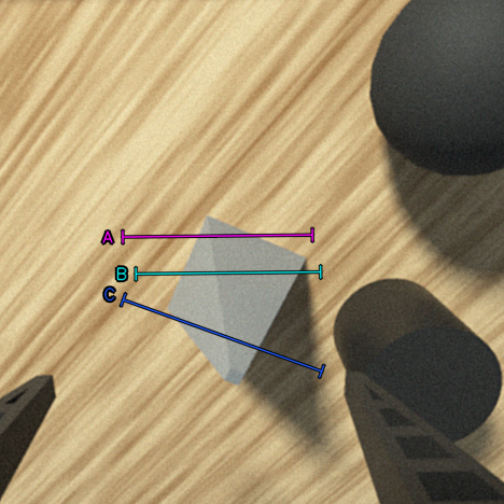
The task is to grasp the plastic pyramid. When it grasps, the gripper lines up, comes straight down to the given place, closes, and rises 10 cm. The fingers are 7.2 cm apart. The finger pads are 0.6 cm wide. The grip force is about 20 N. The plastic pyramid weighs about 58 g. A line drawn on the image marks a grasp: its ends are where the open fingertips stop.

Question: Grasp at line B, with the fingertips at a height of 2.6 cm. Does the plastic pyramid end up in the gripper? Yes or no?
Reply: No
